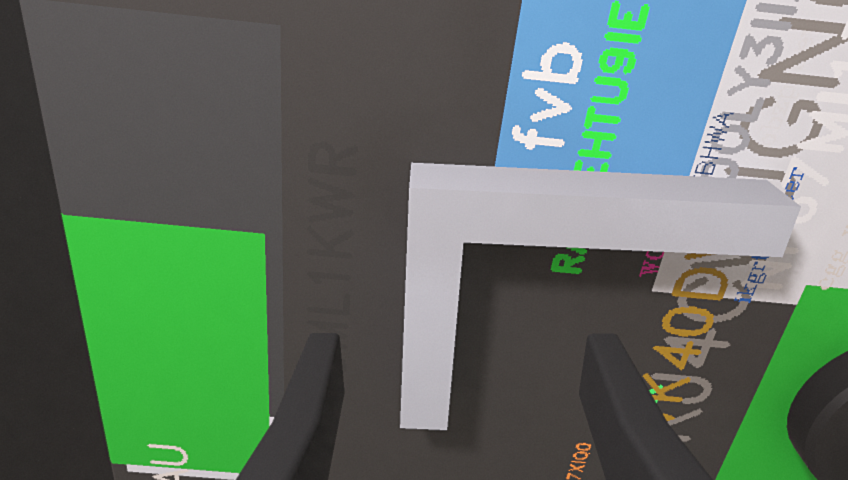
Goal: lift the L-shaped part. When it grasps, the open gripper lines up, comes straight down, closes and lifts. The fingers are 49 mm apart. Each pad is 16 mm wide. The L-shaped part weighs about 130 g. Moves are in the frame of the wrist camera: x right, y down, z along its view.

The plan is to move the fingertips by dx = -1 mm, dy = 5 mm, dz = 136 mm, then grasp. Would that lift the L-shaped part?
Yes

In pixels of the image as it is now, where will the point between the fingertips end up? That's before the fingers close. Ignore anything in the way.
(439, 310)
